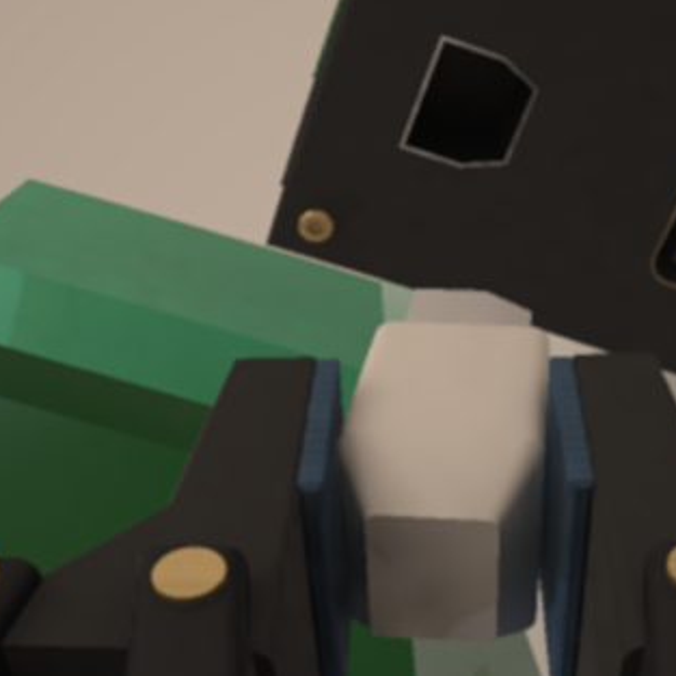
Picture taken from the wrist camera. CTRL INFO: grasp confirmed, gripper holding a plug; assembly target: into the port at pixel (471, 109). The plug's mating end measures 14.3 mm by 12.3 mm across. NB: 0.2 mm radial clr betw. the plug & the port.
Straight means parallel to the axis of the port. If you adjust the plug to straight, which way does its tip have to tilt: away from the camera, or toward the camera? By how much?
Toward the camera, 5.8 degrees
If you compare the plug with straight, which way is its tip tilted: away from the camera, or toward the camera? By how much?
Away from the camera, 5.8 degrees
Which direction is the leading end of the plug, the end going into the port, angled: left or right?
right
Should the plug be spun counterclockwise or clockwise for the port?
Clockwise
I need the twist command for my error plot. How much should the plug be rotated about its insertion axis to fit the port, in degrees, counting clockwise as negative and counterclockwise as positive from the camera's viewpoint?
-20.5°
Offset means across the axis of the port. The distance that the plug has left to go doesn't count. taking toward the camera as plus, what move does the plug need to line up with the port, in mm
+17.1 mm
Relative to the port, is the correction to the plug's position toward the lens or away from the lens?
Toward the lens
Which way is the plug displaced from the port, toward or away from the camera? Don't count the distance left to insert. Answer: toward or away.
away
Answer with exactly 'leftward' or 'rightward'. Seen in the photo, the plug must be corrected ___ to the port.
rightward
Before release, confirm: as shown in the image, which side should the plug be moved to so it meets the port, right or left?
Right
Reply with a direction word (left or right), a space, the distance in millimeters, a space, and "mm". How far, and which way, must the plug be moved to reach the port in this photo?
right 1.6 mm
